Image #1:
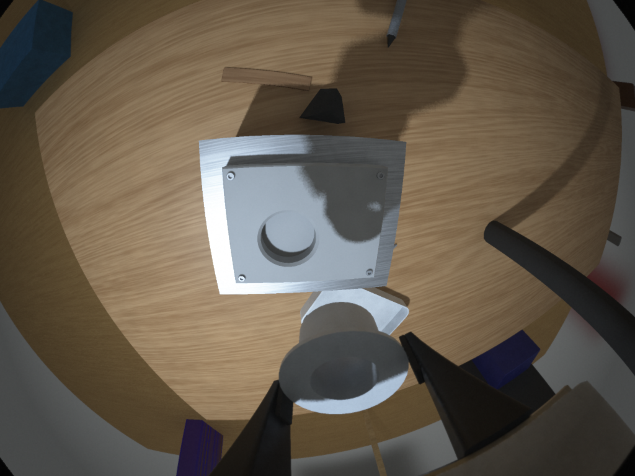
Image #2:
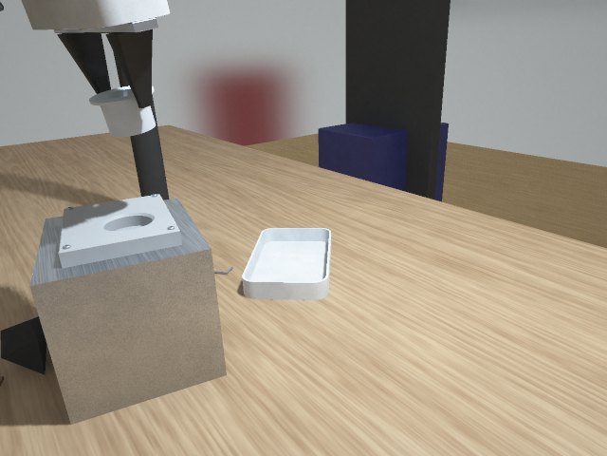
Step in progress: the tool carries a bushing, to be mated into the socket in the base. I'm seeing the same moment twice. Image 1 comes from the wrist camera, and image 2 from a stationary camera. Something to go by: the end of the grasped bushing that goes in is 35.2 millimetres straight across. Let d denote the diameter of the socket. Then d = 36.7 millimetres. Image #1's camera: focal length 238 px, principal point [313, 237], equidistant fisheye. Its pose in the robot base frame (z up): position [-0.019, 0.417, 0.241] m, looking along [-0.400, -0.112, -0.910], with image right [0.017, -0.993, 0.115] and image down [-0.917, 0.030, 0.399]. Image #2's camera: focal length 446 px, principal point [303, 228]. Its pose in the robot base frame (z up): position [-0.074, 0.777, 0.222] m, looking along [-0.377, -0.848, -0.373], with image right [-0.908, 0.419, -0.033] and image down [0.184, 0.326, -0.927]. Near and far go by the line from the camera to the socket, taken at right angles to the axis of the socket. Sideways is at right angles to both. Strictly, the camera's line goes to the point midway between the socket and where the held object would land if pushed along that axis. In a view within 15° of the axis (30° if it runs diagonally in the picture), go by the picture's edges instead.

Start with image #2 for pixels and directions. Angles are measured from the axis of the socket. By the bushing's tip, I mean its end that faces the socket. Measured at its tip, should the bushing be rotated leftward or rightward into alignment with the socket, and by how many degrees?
Leftward, 8°
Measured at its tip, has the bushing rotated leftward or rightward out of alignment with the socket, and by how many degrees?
Rightward, 8°
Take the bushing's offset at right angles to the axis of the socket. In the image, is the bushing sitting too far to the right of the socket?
Yes
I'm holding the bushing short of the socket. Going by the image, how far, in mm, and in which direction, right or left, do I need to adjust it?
16 mm, left
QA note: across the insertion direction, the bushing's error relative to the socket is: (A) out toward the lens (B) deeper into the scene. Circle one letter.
B
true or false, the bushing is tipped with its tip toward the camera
false
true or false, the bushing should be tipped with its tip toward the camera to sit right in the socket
true
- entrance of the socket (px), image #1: [288, 239]
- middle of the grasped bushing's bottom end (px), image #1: [338, 334]
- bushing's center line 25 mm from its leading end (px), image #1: [344, 374]
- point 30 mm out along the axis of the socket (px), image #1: [289, 262]
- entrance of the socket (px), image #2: [128, 221]
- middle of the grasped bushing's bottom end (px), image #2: [133, 129]
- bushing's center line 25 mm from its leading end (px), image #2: [123, 97]
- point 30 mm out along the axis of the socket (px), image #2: [121, 184]
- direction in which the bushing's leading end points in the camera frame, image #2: [0.11, 0.85, 0.52]
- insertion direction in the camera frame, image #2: [0.03, 0.93, 0.37]
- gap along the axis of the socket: 68 mm
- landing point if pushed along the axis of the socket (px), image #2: [147, 210]
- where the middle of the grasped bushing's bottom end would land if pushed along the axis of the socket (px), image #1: [318, 261]
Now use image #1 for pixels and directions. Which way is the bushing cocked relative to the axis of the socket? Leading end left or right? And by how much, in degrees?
right, 5°
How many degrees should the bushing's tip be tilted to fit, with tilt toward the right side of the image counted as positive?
-5°
